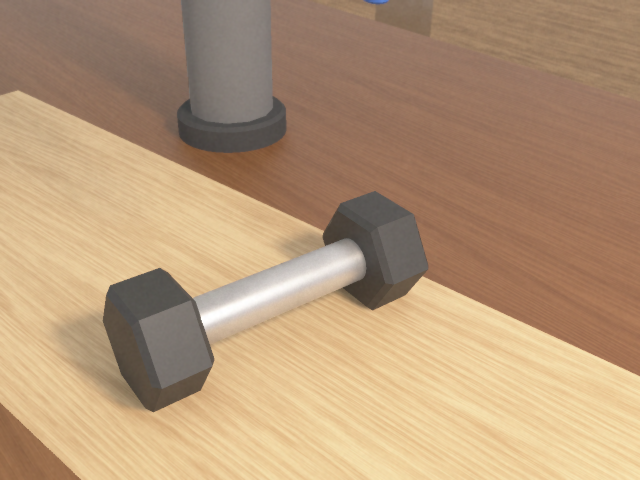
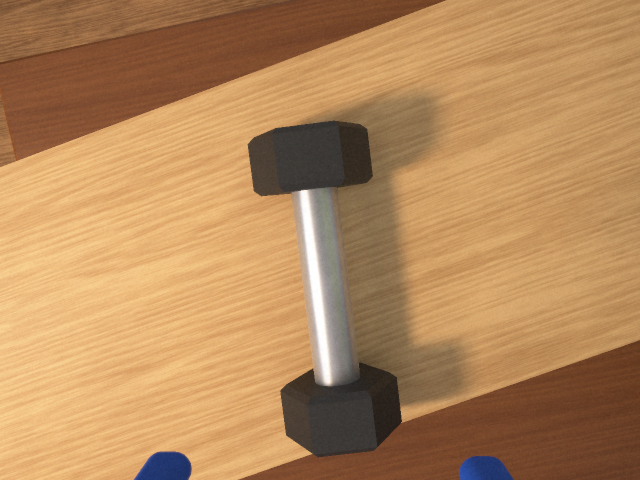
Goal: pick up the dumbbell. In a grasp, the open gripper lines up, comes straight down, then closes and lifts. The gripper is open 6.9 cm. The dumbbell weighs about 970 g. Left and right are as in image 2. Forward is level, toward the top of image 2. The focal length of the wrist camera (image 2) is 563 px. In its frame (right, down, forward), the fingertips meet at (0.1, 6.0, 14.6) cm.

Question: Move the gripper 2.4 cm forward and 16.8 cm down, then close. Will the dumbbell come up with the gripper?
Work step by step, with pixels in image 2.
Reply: Open fingertips: (263, 283) and (388, 284)
Their height above the table: 0.9 cm
Way in: clear.
The fingers overlap it by 3.0 cm from their tips.
Width at the pads: 2.3 cm
Once gripped, the pads press on it about 5° from head-on.
Weight: about 970 g
Center of mass: (325, 285), 0.2 cm horizontally from the middle of where it's gripped
The pads can hold that.
Answer: Yes.

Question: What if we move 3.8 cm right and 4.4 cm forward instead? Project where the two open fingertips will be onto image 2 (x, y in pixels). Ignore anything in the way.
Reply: (338, 299) and (611, 302)

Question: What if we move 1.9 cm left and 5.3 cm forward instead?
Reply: (116, 263) and (388, 266)

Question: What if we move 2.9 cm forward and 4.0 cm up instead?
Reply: (138, 414) and (511, 419)
